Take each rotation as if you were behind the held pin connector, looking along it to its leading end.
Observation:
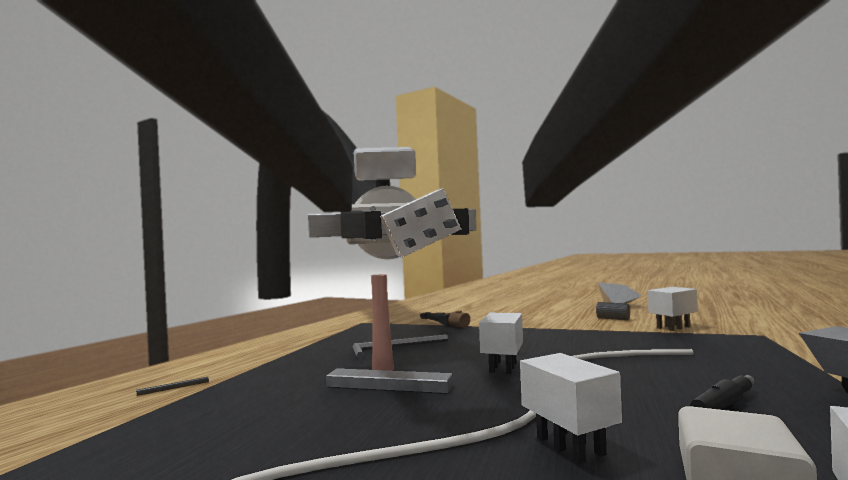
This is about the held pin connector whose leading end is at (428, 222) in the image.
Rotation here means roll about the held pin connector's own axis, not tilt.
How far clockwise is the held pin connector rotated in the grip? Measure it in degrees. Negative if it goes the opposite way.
23
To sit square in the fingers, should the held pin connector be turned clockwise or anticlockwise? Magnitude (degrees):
23 deg anticlockwise
